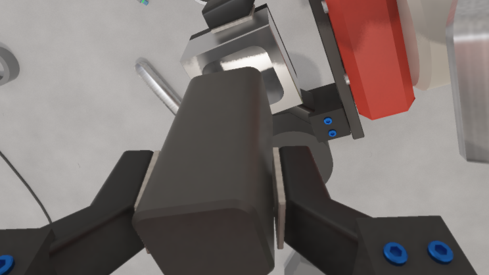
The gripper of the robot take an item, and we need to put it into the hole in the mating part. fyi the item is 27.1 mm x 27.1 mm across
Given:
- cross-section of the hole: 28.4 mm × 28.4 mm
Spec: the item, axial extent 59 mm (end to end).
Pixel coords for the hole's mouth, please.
(243, 83)

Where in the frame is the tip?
(232, 101)

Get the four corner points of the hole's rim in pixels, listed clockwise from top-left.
(197, 67), (261, 41), (287, 98), (227, 120)

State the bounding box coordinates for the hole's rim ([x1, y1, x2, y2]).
[197, 41, 287, 120]

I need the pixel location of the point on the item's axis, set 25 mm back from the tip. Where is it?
(224, 145)

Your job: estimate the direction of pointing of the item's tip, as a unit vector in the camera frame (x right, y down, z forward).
[0.04, -0.50, 0.86]

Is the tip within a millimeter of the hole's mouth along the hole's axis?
No

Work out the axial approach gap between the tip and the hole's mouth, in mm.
15.5 mm

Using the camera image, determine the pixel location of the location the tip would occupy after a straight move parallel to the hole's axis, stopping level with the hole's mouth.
(234, 81)

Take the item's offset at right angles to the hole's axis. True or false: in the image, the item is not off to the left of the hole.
False

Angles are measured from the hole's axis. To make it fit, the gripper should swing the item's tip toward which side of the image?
Left

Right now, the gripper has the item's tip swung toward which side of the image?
Right

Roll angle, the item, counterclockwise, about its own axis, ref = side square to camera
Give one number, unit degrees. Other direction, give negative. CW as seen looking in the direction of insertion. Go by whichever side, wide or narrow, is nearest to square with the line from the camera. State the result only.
24

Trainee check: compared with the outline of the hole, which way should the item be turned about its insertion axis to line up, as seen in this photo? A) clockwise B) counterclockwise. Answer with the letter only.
B

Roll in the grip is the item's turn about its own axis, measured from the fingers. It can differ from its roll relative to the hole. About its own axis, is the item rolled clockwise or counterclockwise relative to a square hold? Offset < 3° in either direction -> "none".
Counterclockwise
